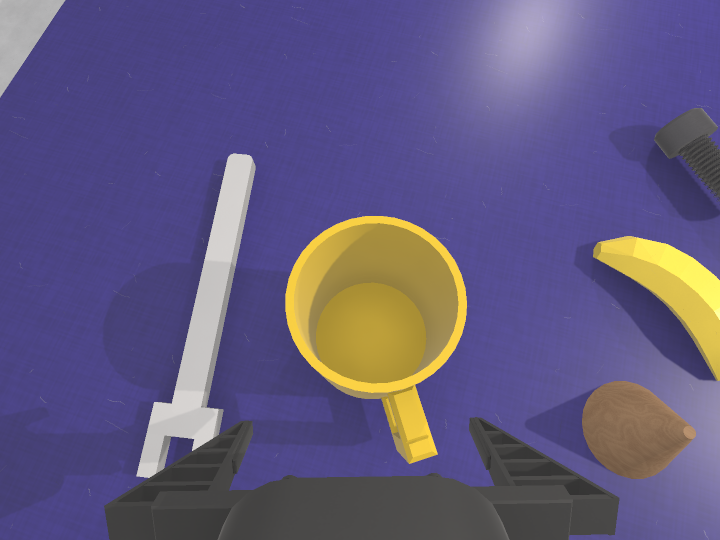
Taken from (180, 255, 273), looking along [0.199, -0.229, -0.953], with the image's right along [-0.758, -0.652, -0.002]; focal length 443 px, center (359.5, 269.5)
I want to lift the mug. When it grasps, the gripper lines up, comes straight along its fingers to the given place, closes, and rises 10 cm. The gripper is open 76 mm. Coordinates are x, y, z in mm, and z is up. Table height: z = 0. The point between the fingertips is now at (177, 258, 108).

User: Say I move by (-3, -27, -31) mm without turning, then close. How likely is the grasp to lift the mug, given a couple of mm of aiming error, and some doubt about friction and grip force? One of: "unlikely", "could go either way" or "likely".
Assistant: likely
